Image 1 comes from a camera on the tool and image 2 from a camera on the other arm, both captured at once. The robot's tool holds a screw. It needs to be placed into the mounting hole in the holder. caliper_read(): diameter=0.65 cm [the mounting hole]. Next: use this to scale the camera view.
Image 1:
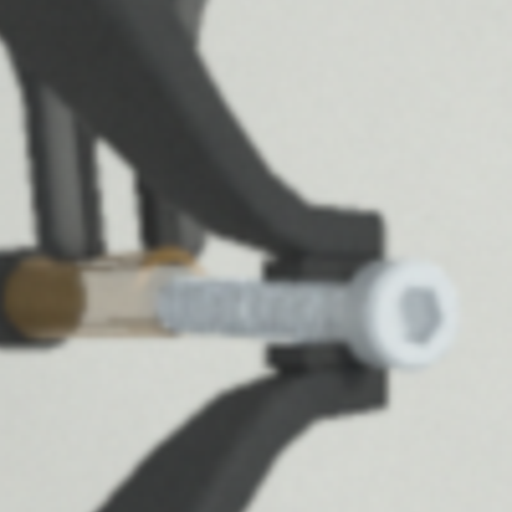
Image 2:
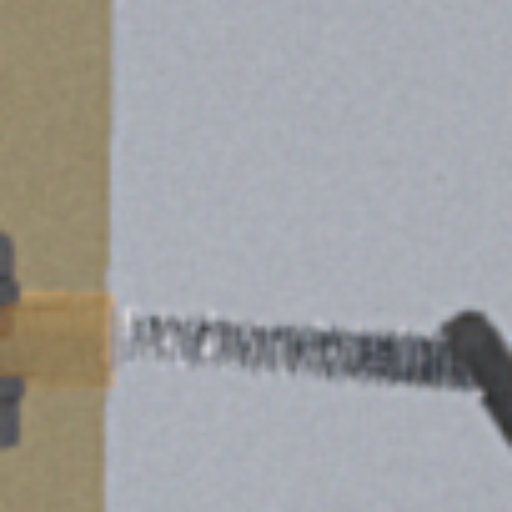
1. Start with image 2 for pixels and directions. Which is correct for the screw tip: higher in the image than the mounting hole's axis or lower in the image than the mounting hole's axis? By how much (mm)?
0.3 mm higher
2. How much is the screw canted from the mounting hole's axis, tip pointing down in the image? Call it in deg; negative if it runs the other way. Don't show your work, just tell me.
-5
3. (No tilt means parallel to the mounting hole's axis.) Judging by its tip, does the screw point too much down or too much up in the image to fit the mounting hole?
up
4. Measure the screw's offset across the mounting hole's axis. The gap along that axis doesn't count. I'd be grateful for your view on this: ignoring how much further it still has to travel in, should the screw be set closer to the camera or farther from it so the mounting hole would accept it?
closer
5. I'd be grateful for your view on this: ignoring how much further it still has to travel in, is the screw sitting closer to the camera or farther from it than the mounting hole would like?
farther
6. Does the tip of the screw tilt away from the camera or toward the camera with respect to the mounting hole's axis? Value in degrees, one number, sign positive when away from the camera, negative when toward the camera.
-2
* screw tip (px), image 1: (180, 304)
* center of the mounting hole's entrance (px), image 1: (173, 292)
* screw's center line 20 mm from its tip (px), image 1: (276, 308)
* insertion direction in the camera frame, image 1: [-0.64, 0.00, 0.77]
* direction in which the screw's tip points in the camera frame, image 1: [-0.57, -0.04, 0.82]
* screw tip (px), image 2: (123, 336)
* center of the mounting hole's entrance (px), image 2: (112, 339)
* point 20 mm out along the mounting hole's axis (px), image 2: (330, 336)
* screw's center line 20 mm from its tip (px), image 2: (338, 353)
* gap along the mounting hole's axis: 0.9 mm
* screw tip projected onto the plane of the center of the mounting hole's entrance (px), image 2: (114, 336)
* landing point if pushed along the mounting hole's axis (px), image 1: (176, 304)
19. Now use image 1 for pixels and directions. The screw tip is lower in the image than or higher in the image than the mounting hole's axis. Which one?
lower
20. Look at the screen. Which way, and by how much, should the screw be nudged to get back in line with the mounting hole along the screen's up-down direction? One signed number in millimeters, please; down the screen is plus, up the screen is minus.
-1.2 mm
